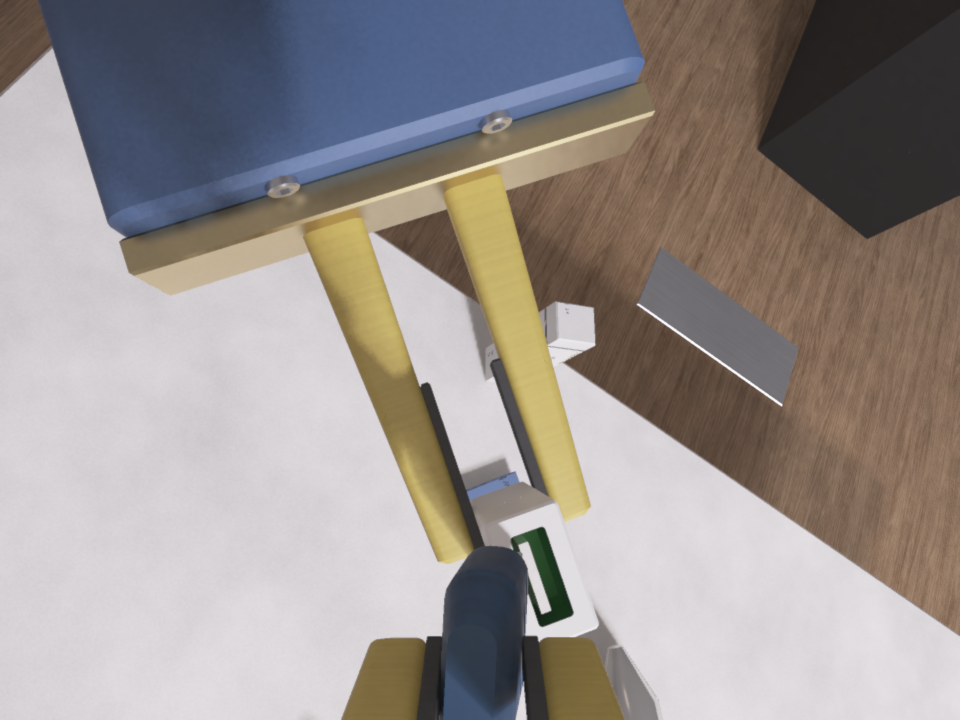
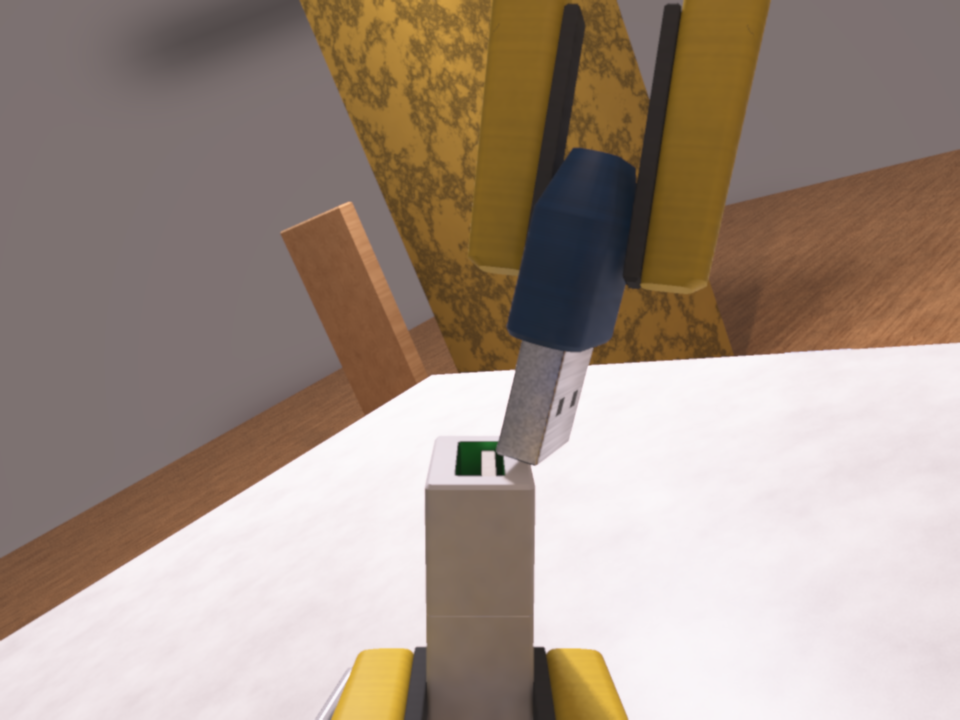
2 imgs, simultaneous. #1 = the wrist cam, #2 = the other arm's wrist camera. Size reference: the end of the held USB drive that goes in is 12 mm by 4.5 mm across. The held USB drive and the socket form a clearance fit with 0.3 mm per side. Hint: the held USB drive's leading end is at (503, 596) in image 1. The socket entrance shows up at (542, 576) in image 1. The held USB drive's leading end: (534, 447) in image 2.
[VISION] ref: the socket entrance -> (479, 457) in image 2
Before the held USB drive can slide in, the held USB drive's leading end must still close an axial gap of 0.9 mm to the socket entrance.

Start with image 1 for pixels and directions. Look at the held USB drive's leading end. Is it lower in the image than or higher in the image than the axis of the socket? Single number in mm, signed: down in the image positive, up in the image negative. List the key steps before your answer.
Leading end at (503, 596), socket at (542, 576)
Gap along the axis ≈ 0.9 mm
Pushed straight in, it lands at (503, 595)
Its miss has a component of 17.7 px down in the image
Scale that way ≈ 7.7 px/mm
Offset = 17.7 / 7.7 = 2.3 mm
Final answer: 2.3

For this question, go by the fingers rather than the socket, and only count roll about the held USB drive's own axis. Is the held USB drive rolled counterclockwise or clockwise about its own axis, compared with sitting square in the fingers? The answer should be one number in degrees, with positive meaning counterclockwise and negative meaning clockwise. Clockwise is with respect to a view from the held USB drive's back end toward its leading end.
-3

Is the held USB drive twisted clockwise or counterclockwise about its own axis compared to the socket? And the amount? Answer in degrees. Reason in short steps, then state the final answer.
Across its leading end, its midline runs from (486, 595) to (521, 598)
Matched to the socket, that would run from (487, 601) to (520, 591)
So it's rolled about 22° clockwise
Final answer: clockwise, 22°

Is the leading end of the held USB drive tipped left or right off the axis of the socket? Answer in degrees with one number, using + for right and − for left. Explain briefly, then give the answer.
Leading end at (503, 596)
30 mm back along its center line: (469, 685)
If it were straight, that would be at (540, 672)
The difference has a component of 69.7 px left
At about 10.79 px/mm, that's 69.7 / 10.79 = 6.5 mm
Its back end leans asin(6.5 / 30) = 13° that way, so its leading end points right
Final answer: 13
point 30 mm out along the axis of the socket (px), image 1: (593, 642)
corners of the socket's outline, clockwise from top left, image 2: (457, 441), (502, 441), (505, 476), (454, 476)
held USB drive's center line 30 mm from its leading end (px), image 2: (605, 159)
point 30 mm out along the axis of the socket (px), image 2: (479, 161)
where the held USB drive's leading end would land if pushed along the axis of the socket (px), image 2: (533, 455)
